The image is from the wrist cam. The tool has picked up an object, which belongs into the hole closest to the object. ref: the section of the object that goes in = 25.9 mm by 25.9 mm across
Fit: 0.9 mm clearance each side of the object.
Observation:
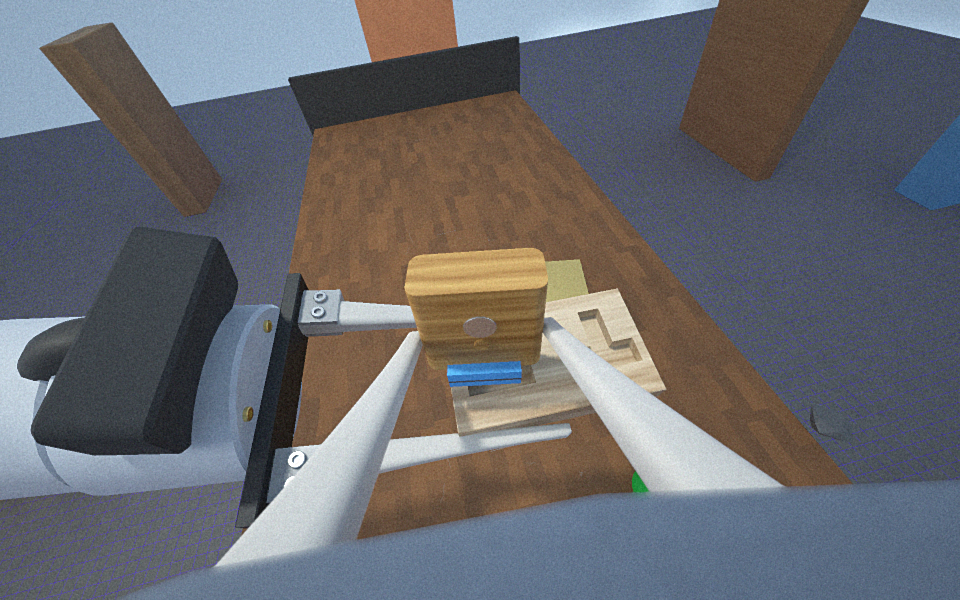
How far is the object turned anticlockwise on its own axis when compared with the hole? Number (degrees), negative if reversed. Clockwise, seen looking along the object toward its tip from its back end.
-9.5
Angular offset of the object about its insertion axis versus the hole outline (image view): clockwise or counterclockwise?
clockwise
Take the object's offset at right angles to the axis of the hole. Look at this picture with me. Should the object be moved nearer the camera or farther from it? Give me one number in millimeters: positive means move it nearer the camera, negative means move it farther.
-4.1 mm
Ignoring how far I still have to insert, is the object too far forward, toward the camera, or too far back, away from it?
It's too far forward.
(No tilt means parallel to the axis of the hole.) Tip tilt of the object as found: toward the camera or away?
As found, the tip is tilted 10.2° toward the camera.
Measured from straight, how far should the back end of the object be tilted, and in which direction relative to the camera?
10.2°, toward the camera
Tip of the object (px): (484, 356)
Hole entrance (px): (495, 358)
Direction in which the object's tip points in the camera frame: [0.07, 0.67, 0.74]
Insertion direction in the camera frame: [0.04, 0.52, 0.85]
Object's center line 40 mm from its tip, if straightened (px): (480, 303)
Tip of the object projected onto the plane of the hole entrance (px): (485, 367)
